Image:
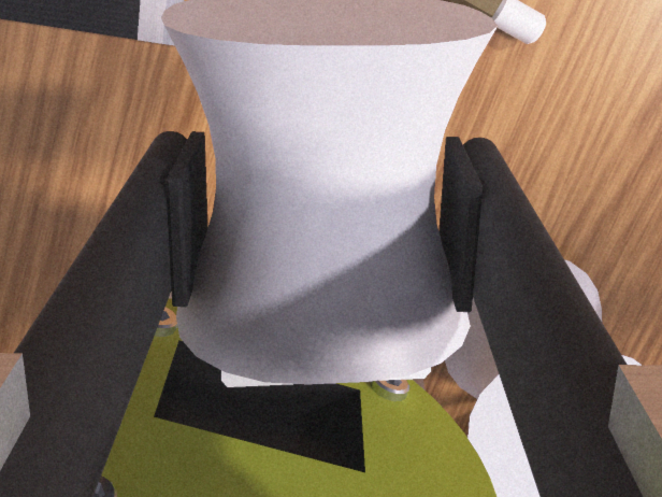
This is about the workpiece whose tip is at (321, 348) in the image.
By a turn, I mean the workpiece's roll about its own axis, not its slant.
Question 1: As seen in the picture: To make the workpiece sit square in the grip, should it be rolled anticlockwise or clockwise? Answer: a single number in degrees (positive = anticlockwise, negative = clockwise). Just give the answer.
-6
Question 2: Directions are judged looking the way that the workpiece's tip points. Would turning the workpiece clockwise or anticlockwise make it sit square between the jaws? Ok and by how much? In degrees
Clockwise, 6 degrees
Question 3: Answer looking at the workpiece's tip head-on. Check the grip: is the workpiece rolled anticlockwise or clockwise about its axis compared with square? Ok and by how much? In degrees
Clockwise, 6 degrees
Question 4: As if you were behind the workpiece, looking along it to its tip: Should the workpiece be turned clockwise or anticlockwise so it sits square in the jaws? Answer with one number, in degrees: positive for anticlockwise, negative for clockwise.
-6
